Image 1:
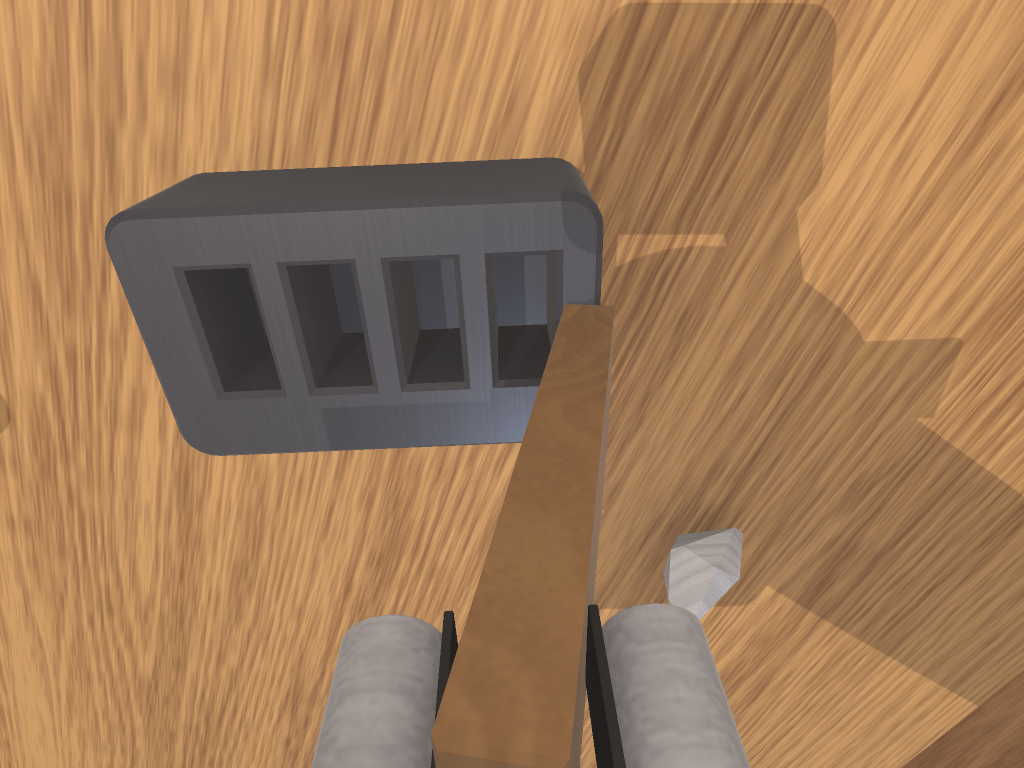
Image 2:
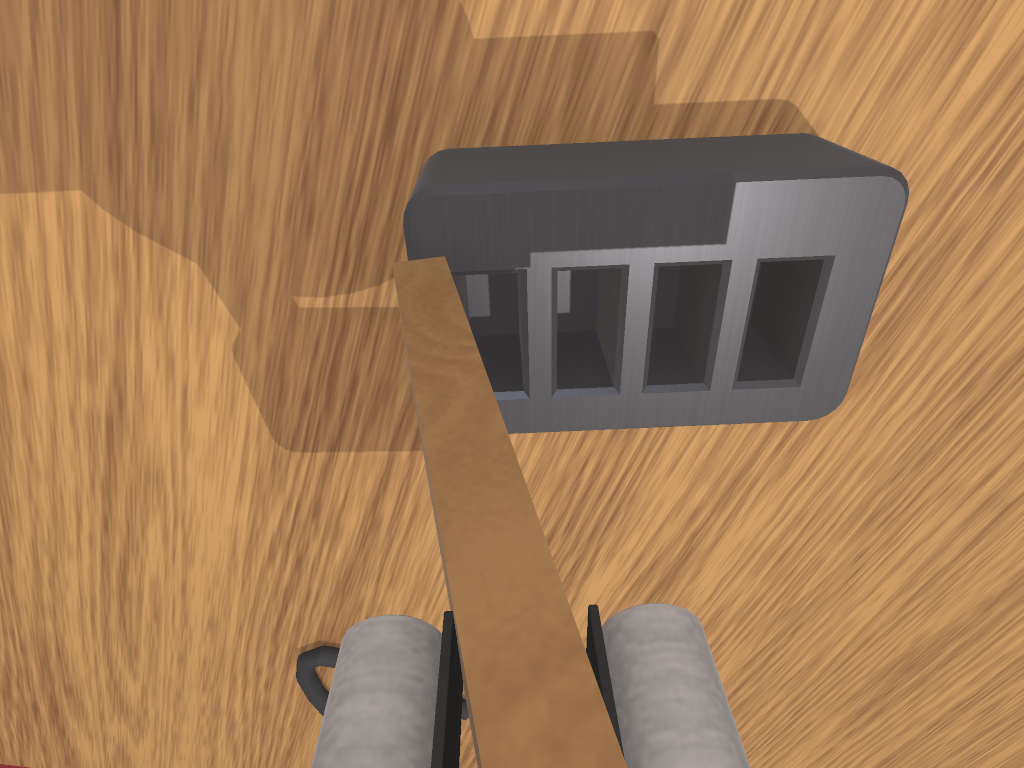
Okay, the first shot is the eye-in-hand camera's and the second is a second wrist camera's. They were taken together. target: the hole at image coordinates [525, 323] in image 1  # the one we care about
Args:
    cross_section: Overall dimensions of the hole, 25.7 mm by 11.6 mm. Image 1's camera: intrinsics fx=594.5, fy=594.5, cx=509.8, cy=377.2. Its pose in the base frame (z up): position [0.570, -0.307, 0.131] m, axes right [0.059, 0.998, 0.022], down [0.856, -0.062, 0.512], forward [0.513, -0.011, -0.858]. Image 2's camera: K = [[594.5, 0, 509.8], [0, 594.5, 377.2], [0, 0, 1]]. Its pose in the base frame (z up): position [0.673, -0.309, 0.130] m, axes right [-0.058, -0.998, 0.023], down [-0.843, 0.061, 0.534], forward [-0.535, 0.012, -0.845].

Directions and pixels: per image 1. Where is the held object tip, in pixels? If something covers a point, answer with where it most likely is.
(588,361)
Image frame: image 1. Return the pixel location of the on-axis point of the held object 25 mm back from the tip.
(576,432)
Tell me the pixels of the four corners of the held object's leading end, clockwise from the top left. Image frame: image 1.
(568,305), (611,307), (606,412), (566,410)
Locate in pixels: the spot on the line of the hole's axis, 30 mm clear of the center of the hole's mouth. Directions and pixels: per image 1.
(534,413)
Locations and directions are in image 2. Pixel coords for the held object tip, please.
(425,317)
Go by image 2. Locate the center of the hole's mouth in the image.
(491,339)
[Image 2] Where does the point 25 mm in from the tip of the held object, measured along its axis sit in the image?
(446,400)
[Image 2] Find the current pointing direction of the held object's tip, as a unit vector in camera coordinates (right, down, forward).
[-0.23, -0.57, 0.79]
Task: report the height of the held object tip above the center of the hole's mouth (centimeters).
0.3
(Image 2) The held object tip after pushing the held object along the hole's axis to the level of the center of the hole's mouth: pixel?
(427,309)
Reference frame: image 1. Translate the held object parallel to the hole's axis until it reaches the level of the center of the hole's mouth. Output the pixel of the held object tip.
(585,353)
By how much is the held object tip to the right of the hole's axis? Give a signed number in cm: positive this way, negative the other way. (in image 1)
1.0
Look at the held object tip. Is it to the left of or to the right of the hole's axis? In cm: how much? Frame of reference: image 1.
1.0 cm right
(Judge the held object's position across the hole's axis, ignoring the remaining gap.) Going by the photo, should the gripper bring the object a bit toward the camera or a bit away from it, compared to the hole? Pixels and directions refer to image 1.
A bit toward the camera, 9 mm.
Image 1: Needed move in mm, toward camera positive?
9 mm
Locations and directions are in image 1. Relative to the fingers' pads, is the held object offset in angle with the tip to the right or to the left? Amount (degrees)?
12 degrees right
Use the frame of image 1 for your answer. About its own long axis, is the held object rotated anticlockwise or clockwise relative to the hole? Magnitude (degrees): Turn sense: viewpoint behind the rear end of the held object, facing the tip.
0 degrees
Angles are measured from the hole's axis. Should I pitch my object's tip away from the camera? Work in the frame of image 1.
No.
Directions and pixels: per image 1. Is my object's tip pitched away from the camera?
Yes.
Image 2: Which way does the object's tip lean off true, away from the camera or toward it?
Toward
